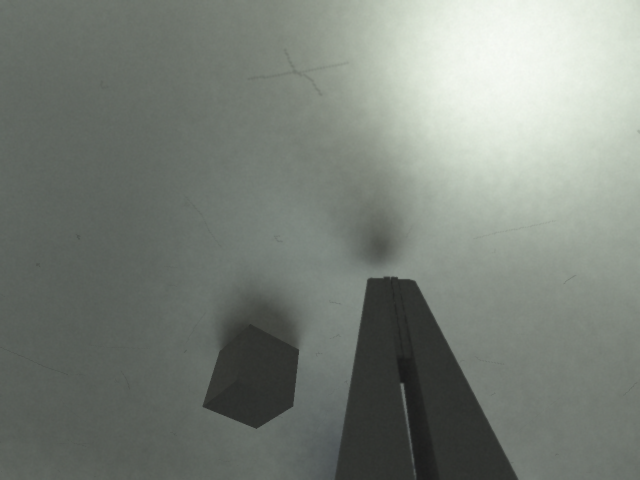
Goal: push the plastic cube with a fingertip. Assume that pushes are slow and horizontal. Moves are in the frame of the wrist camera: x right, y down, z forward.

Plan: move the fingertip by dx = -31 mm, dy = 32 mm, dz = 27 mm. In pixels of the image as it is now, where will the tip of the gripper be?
[281, 373]

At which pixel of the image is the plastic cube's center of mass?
[253, 376]

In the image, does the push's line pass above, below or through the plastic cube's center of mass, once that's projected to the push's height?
Below it

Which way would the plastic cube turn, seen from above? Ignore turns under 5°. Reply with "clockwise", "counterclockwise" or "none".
clockwise

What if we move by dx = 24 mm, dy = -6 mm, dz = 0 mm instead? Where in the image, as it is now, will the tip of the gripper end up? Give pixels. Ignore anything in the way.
[476, 265]
